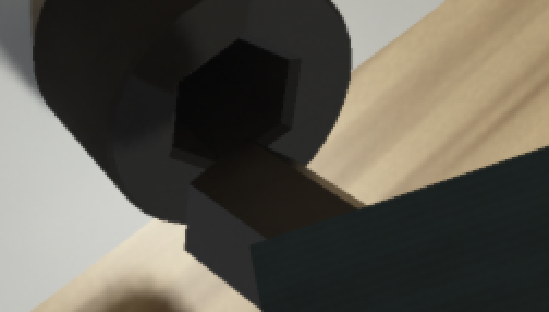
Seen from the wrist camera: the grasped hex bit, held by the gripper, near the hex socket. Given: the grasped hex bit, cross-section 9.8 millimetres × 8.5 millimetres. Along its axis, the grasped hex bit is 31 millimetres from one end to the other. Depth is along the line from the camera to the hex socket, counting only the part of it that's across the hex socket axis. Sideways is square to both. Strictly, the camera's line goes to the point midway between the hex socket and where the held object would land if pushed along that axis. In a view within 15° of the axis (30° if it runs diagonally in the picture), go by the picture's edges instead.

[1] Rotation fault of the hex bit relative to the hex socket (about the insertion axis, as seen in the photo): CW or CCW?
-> CW
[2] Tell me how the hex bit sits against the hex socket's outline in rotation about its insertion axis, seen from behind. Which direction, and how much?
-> Clockwise, 3 degrees
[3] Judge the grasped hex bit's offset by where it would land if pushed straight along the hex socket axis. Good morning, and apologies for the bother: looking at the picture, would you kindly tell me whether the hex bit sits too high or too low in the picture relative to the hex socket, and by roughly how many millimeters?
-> Too low, by 5 mm
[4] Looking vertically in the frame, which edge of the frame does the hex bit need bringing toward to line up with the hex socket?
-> The top edge
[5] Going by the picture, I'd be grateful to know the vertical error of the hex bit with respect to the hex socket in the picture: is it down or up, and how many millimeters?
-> Down, 5 mm
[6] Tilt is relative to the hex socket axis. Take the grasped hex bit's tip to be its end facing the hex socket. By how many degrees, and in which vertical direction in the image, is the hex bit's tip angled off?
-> 8° down
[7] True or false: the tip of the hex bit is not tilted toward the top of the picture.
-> True
